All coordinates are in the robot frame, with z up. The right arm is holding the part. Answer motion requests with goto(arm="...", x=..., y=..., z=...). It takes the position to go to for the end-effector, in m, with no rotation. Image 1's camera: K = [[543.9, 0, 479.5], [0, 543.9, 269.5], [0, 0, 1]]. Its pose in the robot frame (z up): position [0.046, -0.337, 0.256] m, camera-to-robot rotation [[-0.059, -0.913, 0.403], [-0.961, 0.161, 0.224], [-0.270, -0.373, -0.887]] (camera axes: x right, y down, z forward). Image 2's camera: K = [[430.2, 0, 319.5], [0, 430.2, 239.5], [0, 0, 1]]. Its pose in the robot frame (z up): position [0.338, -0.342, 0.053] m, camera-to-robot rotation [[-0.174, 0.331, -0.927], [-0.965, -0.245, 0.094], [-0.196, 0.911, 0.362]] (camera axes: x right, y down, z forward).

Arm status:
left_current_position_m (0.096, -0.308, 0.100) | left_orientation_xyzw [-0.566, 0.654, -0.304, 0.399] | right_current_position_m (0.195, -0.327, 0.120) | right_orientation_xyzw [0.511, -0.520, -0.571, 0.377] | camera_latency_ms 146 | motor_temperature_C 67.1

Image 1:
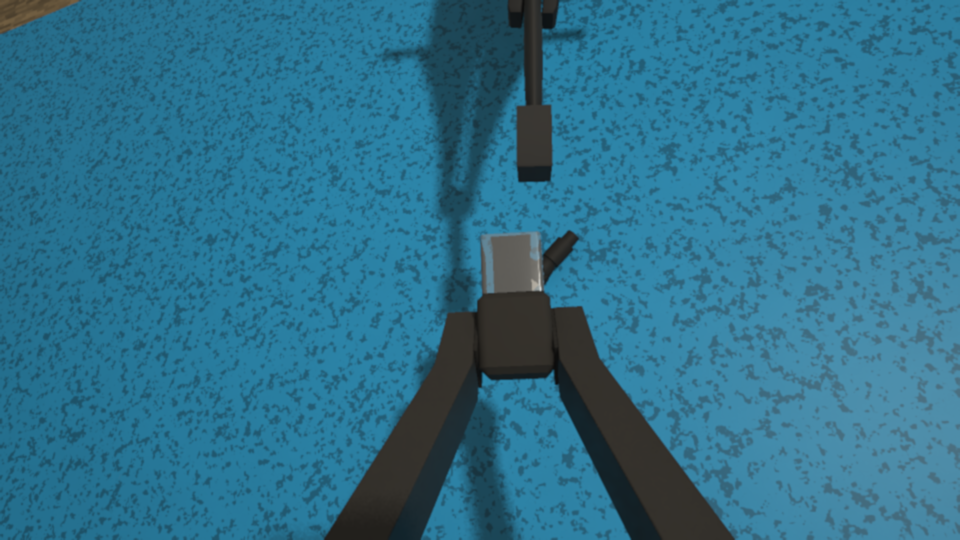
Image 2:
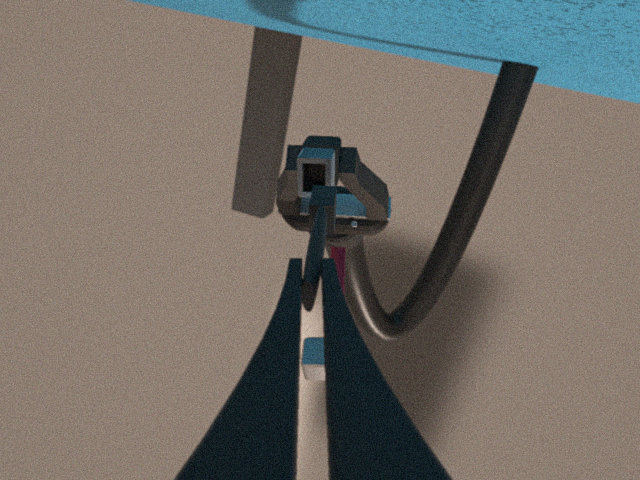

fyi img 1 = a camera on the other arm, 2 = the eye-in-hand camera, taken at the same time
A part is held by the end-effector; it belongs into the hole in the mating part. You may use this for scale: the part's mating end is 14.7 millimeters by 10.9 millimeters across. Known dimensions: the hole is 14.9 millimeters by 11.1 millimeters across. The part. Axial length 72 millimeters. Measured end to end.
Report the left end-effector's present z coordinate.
0.100
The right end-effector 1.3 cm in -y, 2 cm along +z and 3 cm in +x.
goto(arm="right", x=0.225, y=-0.340, z=0.140)
